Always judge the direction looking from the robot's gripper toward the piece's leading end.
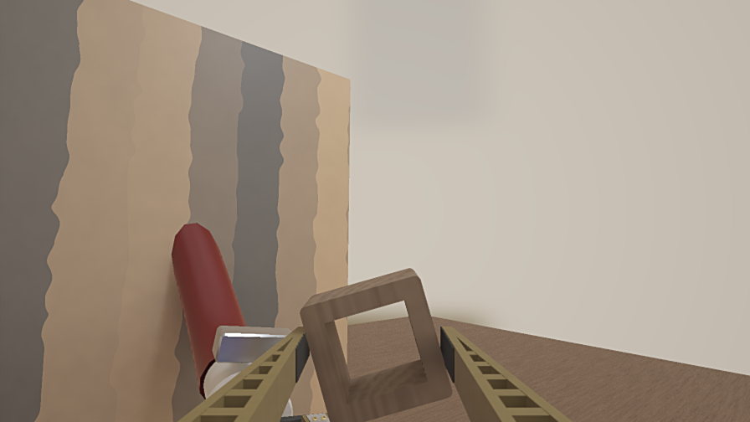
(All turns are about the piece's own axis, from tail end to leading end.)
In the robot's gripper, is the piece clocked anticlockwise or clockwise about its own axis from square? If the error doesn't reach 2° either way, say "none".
Anticlockwise
